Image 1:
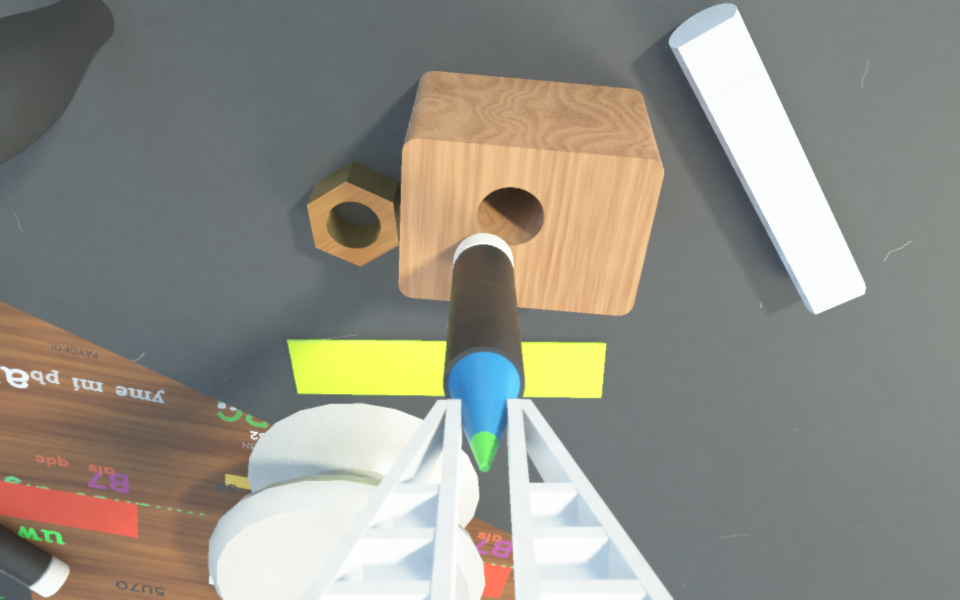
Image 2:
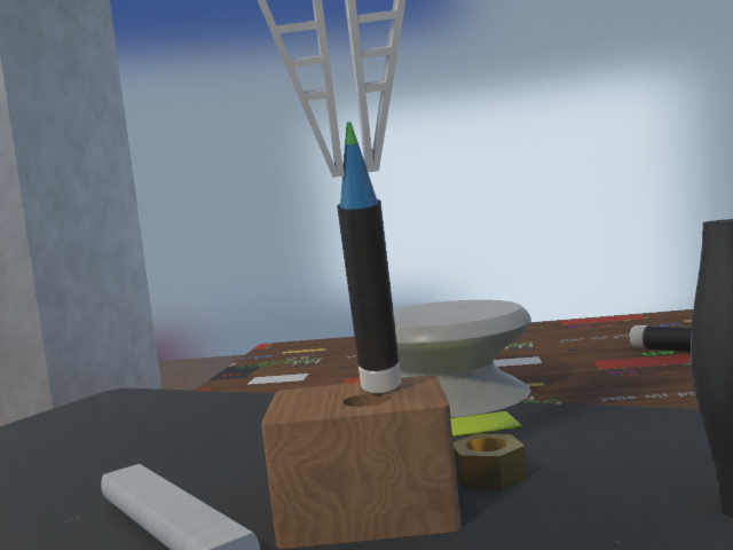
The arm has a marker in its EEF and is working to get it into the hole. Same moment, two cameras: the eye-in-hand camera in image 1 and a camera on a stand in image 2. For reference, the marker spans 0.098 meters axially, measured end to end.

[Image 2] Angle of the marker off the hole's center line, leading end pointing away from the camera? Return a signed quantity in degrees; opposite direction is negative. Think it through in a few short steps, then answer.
If it were straight, the marker would be seen about 76° from end-on
It's seen about 61° from end-on
Its back end leans 76 - 61 = 15° nearer to the camera, so its leading end points further from the camera
So: 15
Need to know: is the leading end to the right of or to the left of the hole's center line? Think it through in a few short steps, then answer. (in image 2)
Leading end at [381, 384], hole at [366, 399]
Gap along the axis ≈ 1.9 mm
Pushed straight in, it lands at [381, 389]
Its miss has a component of 16.2 px to the right
Scale that way ≈ 2.72 px/mm
Offset = 16.2 / 2.72 = 6.0 mm
So: Right
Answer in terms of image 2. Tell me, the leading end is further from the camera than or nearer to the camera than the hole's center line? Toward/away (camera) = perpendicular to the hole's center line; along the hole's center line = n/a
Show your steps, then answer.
Image 2: leading end at [381, 384], hole at [366, 399]
Image 1: leading end at [483, 260], hole at [510, 217]
Let g be the gap along the axis, d the offset away from image 2's camera, and s the offset to the right in image 2
s ≈ 6.0 mm
In image 2 it looks 5.0 mm out along the axis: 0.97 g + 0.25 d = 5.0
In image 1 it looks 11.3 mm out along the axis: 0.51 g + 0.86 d - 0.06 s = 11.3
Solving: g = 2.0 mm, d = 12.4 mm
So: Further
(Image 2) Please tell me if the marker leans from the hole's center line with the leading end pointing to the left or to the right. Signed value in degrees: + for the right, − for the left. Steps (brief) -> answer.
Leading end at [381, 384]
50 mm back along its center line: [365, 259]
If it were straight, that would be at [367, 252]
The difference has a component of 2.7 px to the left
At about 2.77 px/mm, that's 2.7 / 2.77 = 1.0 mm
Its back end leans asin(1.0 / 50) = 1° that way, so its leading end points to the right
So: 1
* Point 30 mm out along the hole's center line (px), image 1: [509, 285]
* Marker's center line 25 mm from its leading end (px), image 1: [483, 294]
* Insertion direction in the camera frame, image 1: [0.04, -0.59, 0.80]
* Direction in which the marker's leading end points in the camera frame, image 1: [0.00, -0.37, 0.93]
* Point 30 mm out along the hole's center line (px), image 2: [357, 317]
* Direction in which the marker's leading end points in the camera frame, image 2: [0.12, 0.93, 0.35]
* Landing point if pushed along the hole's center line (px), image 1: [483, 256]
